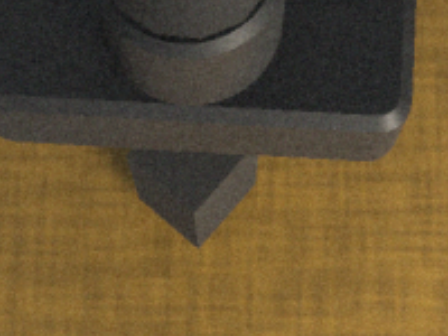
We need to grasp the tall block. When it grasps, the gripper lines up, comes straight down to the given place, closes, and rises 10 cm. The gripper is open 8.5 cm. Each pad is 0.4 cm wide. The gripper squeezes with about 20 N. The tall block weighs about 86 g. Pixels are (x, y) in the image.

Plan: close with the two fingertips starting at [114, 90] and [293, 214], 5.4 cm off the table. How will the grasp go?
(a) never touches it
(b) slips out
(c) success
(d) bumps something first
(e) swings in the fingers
c
